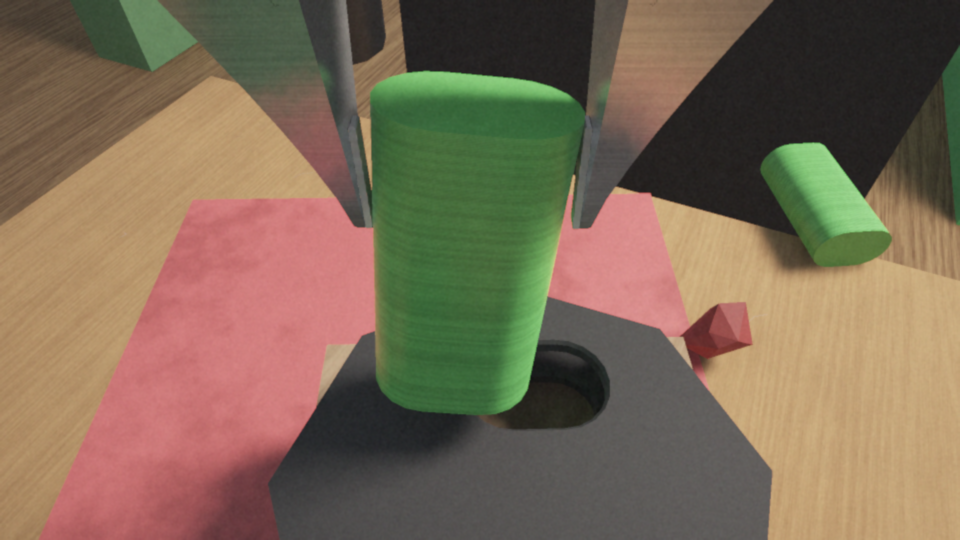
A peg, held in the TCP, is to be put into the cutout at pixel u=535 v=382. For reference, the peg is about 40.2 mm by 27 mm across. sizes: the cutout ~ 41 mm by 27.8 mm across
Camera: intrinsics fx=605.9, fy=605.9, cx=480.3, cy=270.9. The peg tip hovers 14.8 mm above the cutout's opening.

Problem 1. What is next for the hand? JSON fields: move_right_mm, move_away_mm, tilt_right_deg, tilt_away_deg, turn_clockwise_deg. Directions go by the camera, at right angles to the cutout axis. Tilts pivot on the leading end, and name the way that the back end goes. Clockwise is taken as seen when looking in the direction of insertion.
{"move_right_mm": 22.6, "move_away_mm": 6.4, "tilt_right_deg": -5, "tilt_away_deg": -10, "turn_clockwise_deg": -2}
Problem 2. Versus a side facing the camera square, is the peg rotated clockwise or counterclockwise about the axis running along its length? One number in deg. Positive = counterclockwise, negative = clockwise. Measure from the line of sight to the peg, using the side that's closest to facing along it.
2
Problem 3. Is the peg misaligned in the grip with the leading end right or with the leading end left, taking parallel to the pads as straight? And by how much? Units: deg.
left, 6°
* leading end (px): (452, 371)
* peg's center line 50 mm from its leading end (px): (468, 212)
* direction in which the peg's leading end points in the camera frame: [-0.09, 0.78, 0.62]
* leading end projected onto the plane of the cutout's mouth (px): (455, 400)
